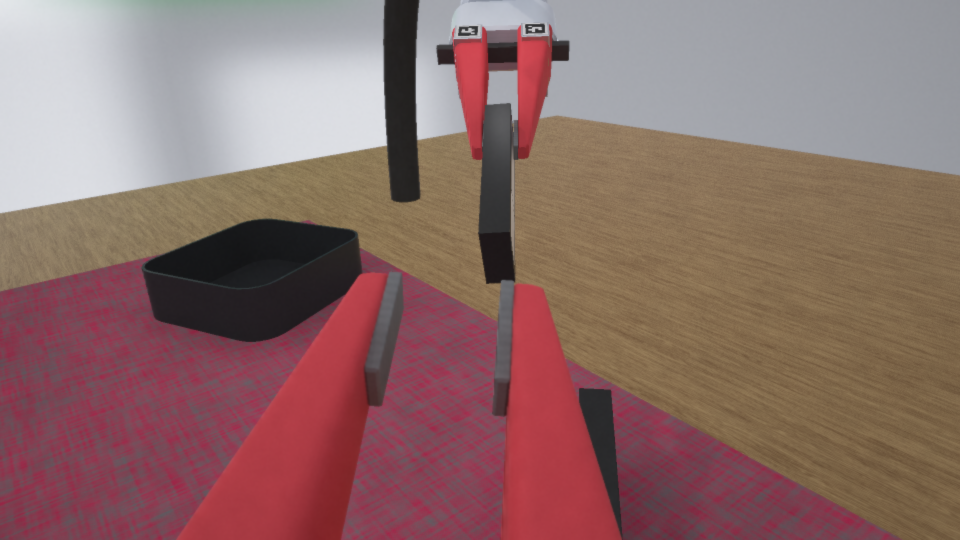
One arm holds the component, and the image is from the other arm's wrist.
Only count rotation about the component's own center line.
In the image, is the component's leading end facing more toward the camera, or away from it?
toward
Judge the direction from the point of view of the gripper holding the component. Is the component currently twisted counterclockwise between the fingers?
no
